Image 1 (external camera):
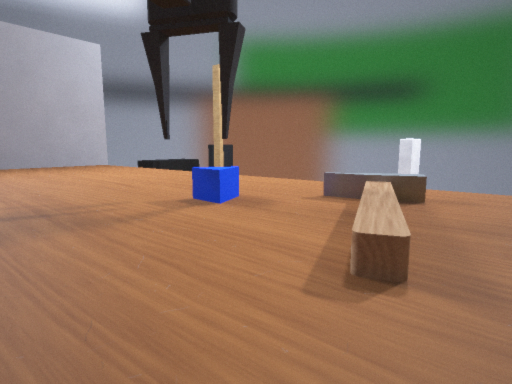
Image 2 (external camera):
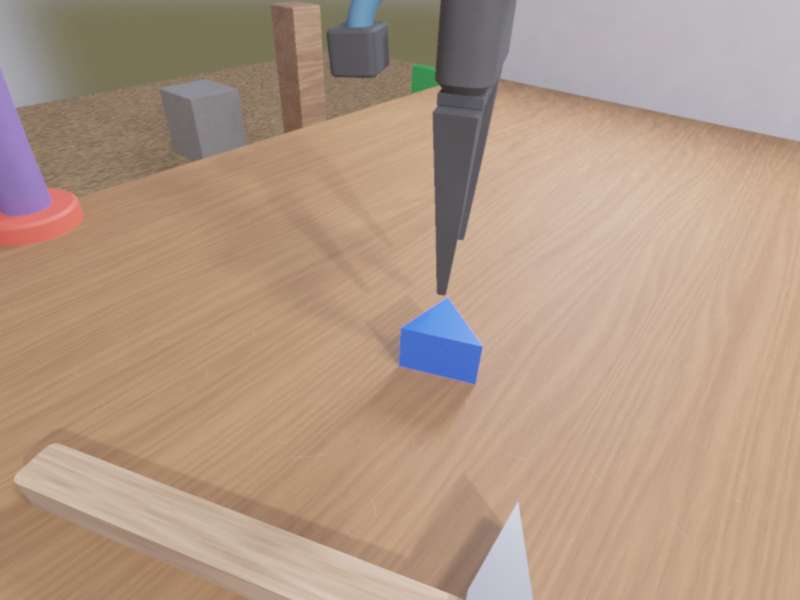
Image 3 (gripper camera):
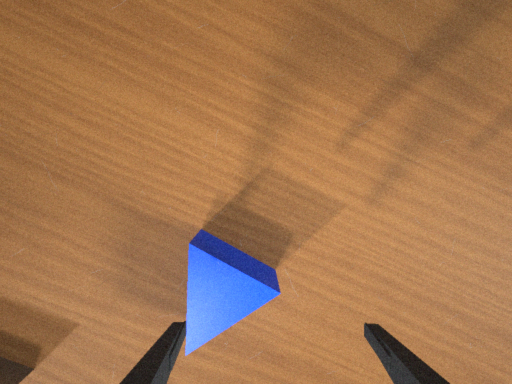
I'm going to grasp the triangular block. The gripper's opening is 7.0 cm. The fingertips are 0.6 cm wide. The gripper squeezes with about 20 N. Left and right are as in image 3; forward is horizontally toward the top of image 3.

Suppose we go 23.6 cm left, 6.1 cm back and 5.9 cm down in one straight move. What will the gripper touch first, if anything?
The hammer
